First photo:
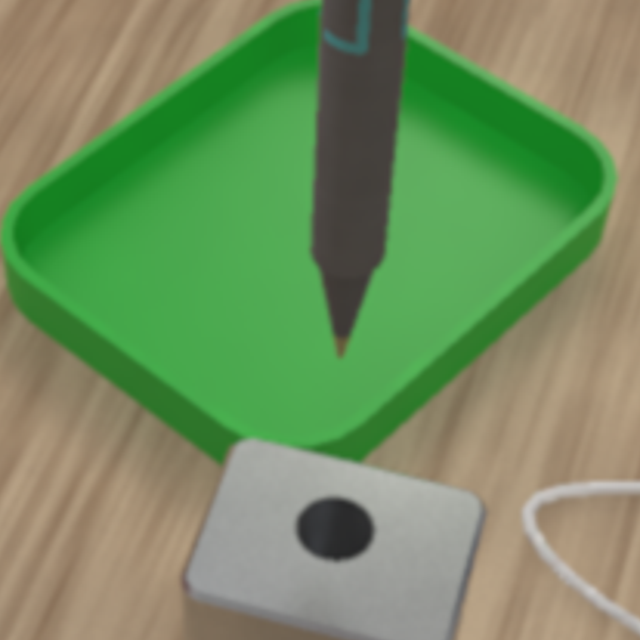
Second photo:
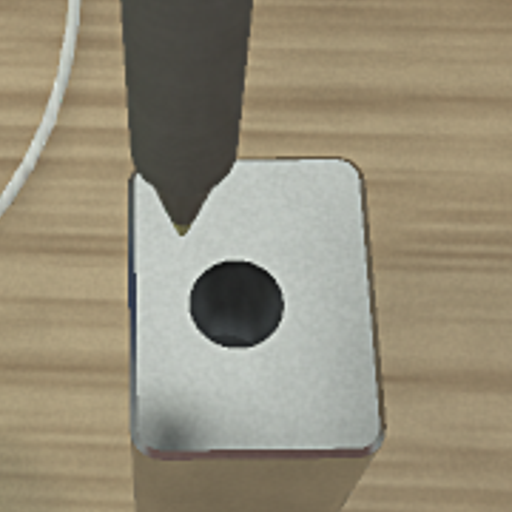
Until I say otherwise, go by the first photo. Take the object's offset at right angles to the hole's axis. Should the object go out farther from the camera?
No
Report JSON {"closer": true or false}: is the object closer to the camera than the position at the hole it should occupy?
{"closer": false}
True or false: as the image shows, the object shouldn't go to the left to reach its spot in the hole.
True
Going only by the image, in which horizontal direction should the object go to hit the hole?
Rightward
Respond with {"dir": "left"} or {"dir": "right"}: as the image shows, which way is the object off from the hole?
{"dir": "left"}
